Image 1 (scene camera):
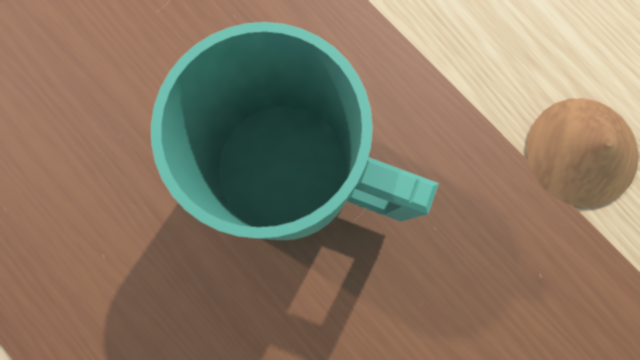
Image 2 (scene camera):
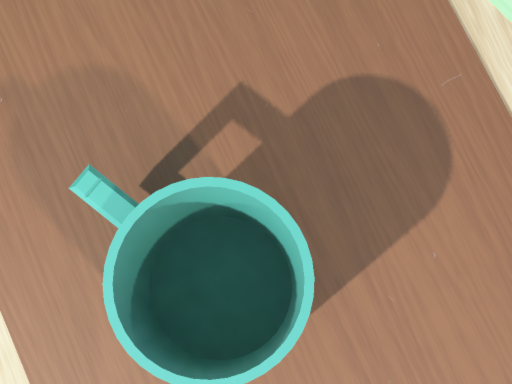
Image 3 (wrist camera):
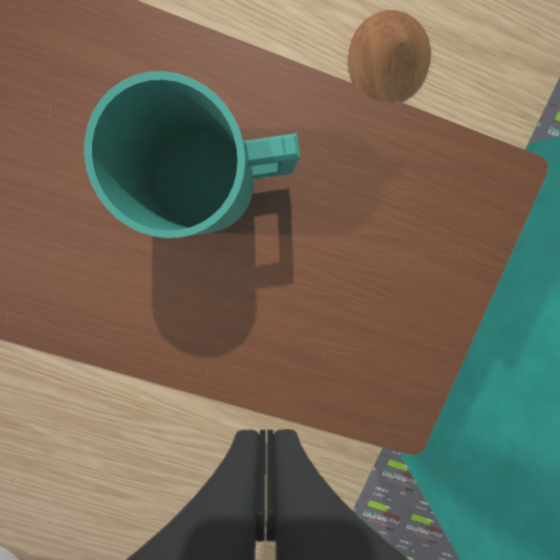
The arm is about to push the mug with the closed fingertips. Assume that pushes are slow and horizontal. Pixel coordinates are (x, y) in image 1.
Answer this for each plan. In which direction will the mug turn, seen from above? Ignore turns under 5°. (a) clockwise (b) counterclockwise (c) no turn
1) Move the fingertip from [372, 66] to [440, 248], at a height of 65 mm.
a
